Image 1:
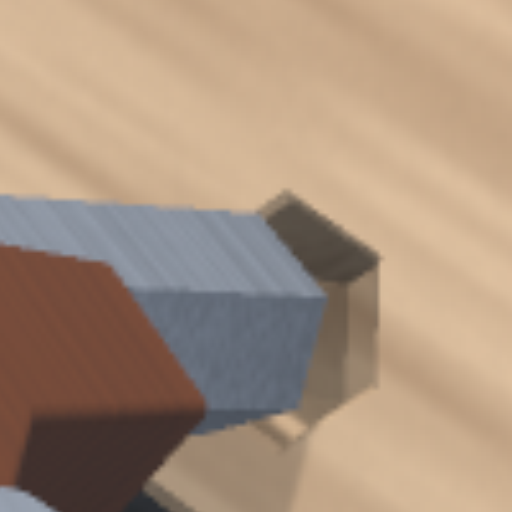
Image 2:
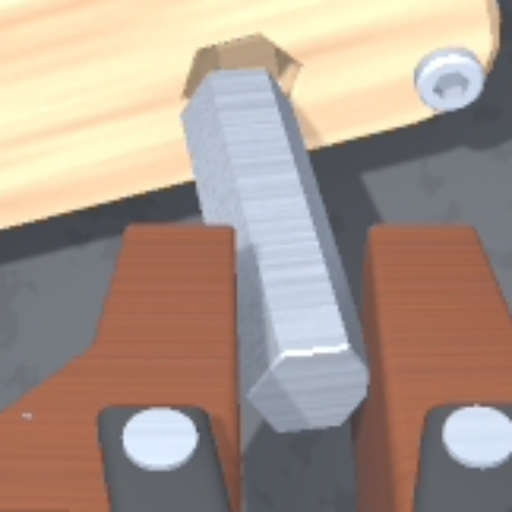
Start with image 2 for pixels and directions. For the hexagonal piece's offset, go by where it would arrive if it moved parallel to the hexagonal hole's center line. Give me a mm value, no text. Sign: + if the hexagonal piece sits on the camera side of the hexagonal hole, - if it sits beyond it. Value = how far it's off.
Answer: -1

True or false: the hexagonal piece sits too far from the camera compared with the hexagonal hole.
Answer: True

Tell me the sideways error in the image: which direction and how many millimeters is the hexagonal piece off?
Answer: Left, 1 mm

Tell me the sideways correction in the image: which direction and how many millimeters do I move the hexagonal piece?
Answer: Right, 1 mm

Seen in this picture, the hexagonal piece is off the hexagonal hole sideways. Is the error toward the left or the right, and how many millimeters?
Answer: Toward the left, 1 mm

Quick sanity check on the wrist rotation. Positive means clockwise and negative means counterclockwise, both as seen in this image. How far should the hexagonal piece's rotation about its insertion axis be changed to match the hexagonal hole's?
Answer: -16.3°

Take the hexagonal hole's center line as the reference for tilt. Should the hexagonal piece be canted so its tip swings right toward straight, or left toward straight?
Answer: Right
